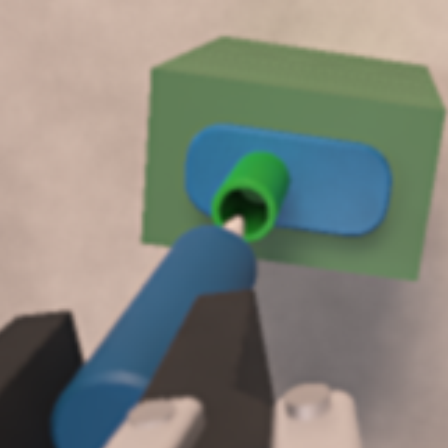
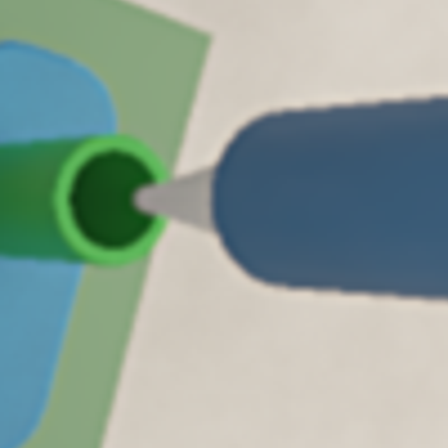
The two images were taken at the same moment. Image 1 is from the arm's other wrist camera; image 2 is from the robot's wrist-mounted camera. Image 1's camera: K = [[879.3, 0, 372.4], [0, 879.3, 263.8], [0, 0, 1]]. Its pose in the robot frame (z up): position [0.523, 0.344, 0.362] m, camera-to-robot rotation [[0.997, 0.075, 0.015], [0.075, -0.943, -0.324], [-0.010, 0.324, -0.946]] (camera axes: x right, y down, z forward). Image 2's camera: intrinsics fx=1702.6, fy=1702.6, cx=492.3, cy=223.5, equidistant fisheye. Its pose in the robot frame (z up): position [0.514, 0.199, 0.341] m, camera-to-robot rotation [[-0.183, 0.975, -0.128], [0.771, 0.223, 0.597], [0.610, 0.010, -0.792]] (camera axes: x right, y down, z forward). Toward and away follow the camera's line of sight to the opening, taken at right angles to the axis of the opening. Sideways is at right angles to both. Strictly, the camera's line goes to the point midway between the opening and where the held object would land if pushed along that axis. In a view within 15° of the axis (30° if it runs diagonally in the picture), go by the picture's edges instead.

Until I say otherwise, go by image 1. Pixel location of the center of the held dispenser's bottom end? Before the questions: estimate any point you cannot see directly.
(238, 222)
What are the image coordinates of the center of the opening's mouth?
(243, 211)
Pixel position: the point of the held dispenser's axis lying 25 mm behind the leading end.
(219, 255)
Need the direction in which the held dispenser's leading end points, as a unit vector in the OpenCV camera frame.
[0.01, -0.32, 0.95]
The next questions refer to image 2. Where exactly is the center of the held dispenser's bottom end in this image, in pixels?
(144, 199)
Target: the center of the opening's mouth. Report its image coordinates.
(114, 199)
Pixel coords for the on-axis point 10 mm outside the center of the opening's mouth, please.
(150, 199)
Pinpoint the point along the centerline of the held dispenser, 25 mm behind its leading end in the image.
(250, 199)
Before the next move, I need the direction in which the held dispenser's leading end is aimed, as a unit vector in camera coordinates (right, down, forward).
[-0.61, -0.01, 0.79]
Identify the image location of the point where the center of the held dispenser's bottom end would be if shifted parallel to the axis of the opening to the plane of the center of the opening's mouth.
(113, 199)
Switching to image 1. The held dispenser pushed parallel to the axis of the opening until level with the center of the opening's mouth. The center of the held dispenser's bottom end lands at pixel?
(243, 212)
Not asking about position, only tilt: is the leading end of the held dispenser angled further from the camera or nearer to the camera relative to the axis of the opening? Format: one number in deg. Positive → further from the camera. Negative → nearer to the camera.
0
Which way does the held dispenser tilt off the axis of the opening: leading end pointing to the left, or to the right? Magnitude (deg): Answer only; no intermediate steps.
0 degrees
